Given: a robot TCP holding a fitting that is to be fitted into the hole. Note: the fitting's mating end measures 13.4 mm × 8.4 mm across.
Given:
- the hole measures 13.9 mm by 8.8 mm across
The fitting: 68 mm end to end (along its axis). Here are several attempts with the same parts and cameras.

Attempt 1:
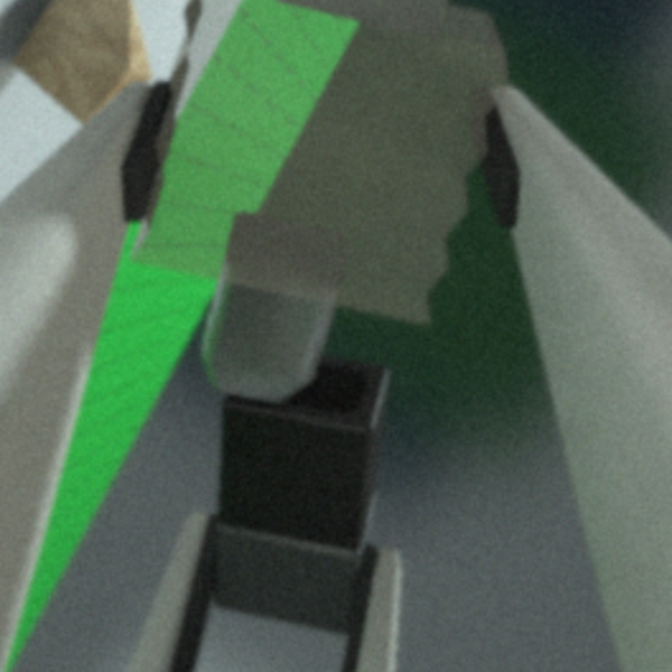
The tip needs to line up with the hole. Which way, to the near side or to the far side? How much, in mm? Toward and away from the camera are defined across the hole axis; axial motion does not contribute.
2 mm to the far side

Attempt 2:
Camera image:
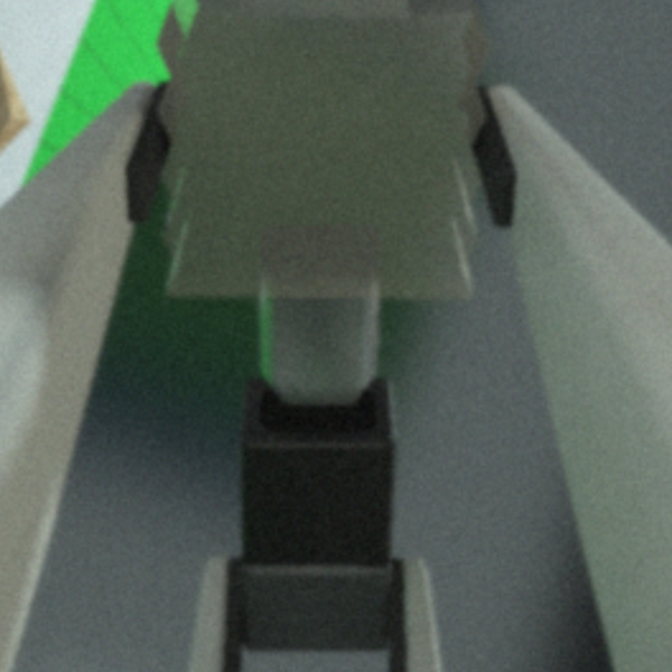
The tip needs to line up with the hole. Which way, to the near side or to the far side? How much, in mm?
0 mm

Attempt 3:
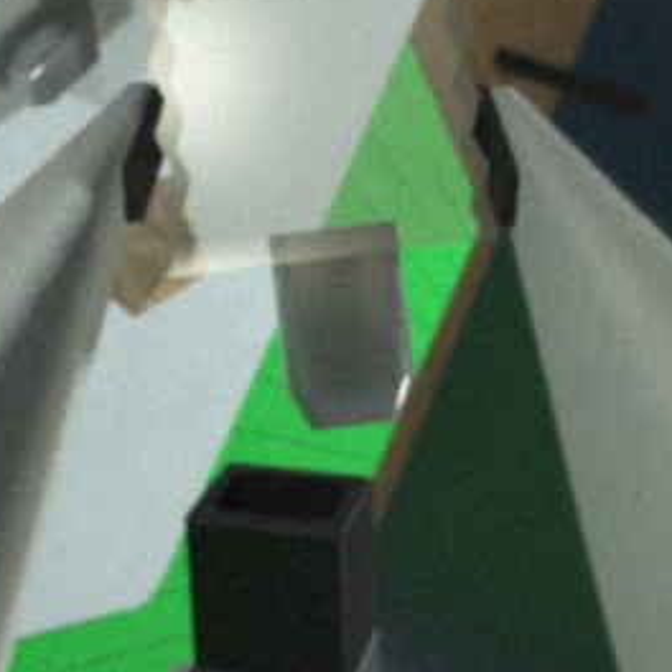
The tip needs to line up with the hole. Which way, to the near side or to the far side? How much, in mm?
7 mm to the far side

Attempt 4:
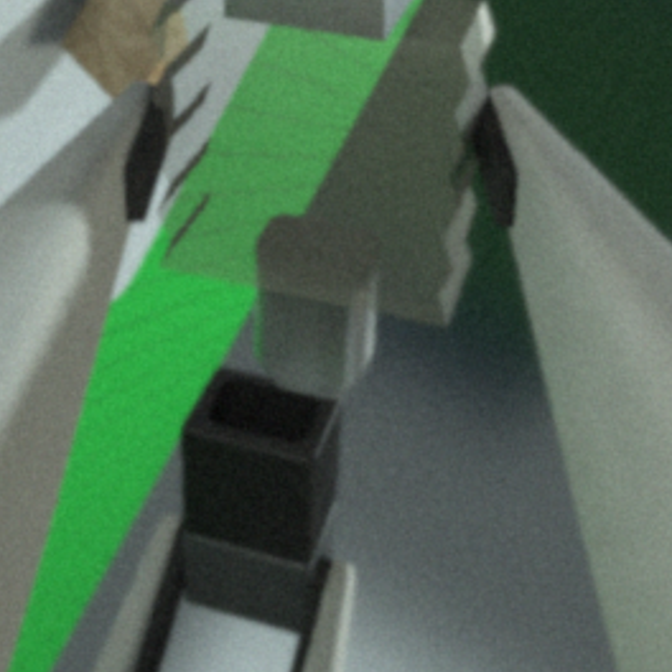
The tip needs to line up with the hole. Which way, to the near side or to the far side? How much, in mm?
6 mm to the far side

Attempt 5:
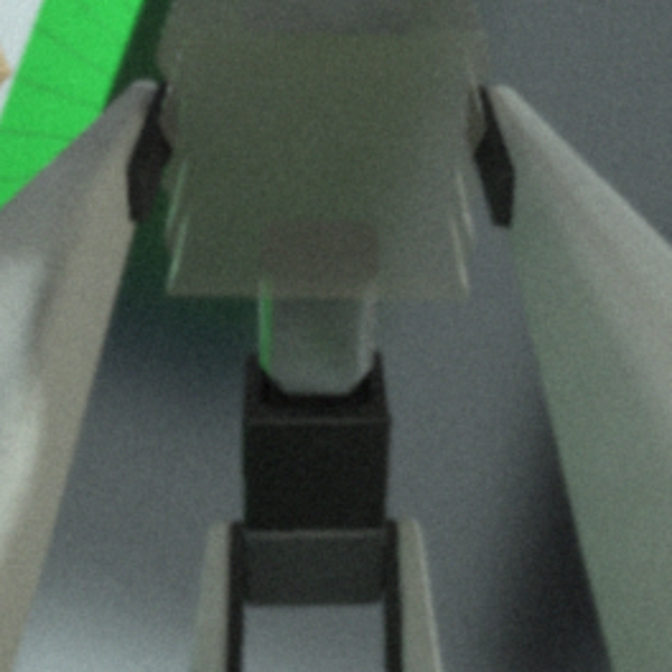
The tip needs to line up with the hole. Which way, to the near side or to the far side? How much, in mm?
2 mm to the far side

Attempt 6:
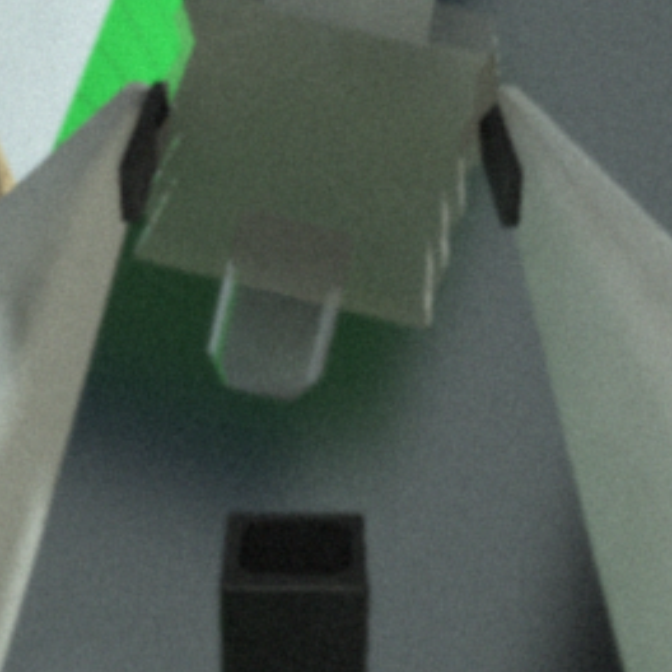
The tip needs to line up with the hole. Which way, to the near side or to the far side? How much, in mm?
5 mm to the near side

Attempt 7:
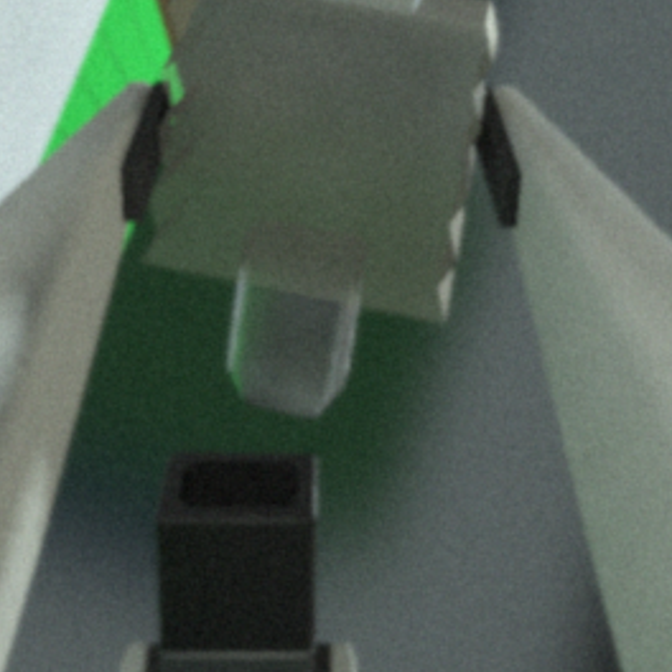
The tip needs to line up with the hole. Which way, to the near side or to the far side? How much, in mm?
2 mm to the near side

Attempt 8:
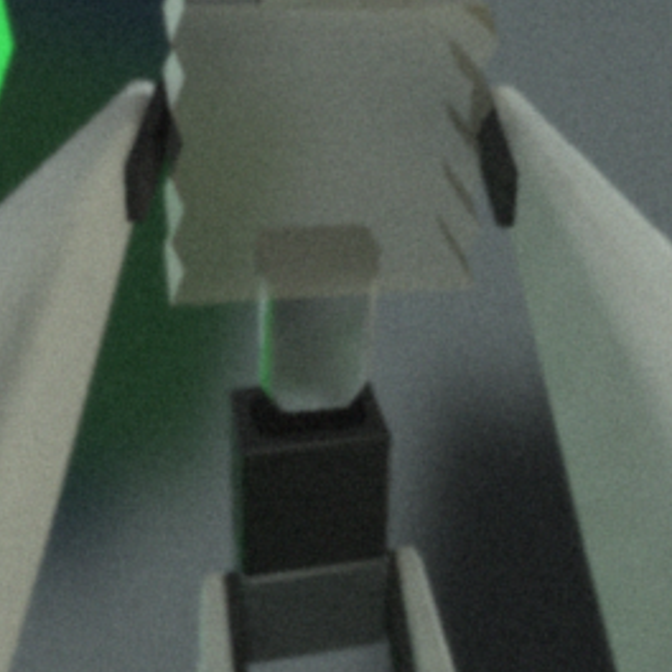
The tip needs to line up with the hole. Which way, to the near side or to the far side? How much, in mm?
3 mm to the far side
